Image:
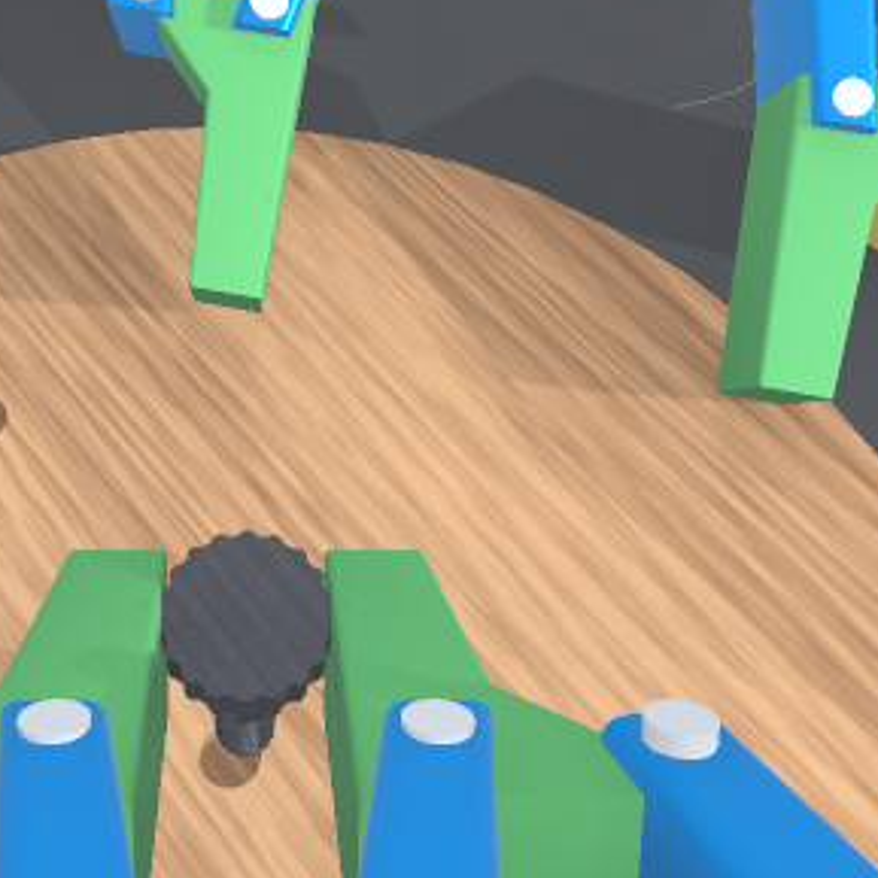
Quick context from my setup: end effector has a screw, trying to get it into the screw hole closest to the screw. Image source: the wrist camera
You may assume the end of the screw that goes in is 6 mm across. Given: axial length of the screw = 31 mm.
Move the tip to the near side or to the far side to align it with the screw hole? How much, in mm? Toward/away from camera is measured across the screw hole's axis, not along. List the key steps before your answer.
Tip at (244, 727), screw hole at (229, 756)
Gap along the axis ≈ 12.6 mm
Pushed straight in, it lands at (244, 767)
Its miss has a component of 10.6 px to the near side
Scale that way ≈ 9.45 px/mm
Offset = 10.6 / 9.45 = 1.1 mm
Answer: far side, 1.1 mm
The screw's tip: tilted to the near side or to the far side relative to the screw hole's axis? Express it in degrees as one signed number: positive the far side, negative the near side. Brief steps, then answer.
Tip at (244, 727)
30 mm back along its center line: (246, 617)
If it were straight, that would be at (244, 604)
The difference has a component of 12.7 px to the near side
At about 11.64 px/mm, that's 12.7 / 11.64 = 1.1 mm
Its tail end leans asin(1.1 / 30) = 2° that way, so its tip points to the far side
Answer: 2
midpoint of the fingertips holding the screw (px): (246, 632)
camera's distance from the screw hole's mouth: 15.4 cm
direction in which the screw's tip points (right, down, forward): [0.00, 0.56, 0.83]
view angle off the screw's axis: 16°
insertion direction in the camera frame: [0.00, 0.59, 0.81]
